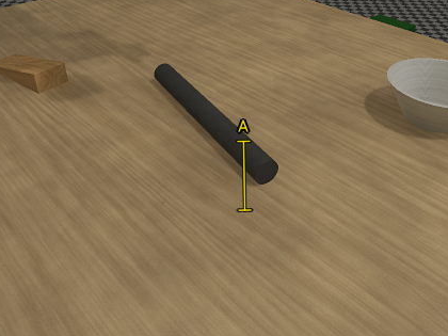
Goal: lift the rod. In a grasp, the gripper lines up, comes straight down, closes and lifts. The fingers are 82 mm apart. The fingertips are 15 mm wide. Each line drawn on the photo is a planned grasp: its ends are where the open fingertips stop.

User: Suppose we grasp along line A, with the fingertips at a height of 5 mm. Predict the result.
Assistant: A finger hits the rod on the way in.
